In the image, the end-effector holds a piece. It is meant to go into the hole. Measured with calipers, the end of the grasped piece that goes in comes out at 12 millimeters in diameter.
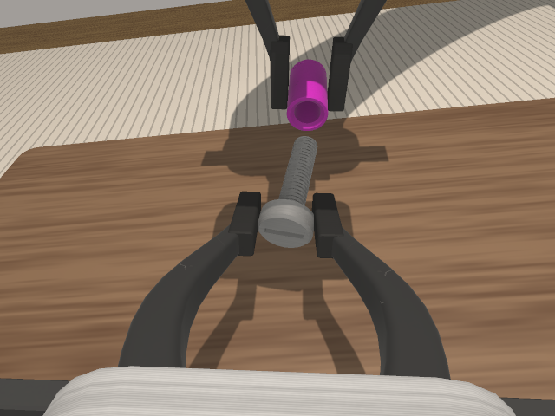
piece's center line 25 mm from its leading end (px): [296, 182]
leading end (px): [305, 144]
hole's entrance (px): [307, 115]

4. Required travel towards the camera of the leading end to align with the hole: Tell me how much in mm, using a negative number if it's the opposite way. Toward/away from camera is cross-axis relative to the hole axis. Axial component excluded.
+5.5

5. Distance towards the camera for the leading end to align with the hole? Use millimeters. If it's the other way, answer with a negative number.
+5.5
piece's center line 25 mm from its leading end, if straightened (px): [304, 182]
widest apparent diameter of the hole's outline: 27 px
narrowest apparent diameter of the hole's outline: 22 px
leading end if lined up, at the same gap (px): [306, 136]
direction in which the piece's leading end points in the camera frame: [0.21, -0.77, 0.60]
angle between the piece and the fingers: 27°
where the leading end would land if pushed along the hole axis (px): [306, 123]
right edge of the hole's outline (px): [320, 115]
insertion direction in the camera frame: [0.07, -0.78, 0.63]

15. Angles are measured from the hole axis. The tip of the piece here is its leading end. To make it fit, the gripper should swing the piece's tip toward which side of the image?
Left
